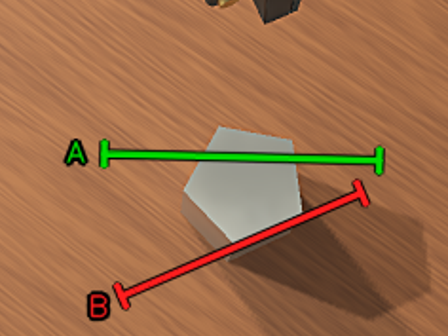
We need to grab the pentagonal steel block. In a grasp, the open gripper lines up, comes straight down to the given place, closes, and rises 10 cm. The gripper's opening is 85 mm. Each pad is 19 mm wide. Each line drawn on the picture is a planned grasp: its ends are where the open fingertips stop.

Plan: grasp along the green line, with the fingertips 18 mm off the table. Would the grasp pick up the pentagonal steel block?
Yes
